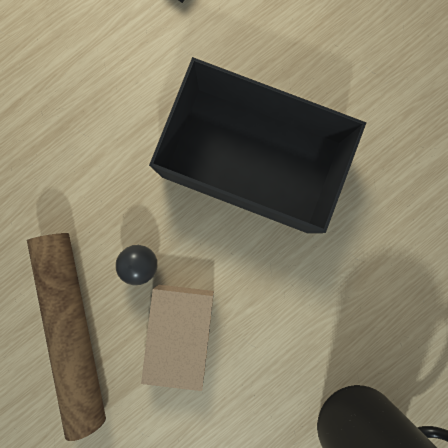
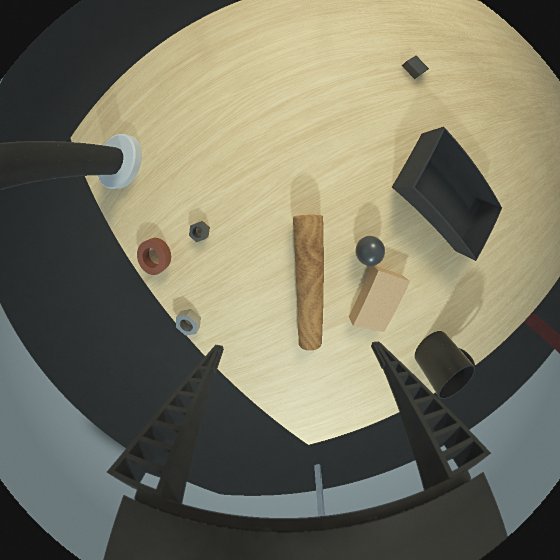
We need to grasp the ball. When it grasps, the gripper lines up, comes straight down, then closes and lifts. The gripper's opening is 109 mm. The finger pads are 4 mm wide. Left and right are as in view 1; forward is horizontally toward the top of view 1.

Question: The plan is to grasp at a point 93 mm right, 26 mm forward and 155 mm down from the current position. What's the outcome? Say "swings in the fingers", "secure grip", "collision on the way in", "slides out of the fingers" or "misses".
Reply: collision on the way in
